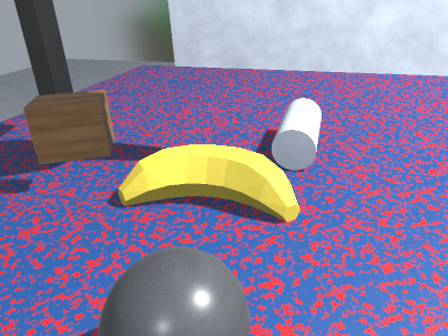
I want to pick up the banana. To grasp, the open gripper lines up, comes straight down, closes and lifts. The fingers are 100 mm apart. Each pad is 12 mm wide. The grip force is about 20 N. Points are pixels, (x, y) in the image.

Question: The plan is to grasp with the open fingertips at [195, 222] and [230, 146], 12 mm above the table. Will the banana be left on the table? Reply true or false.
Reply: false
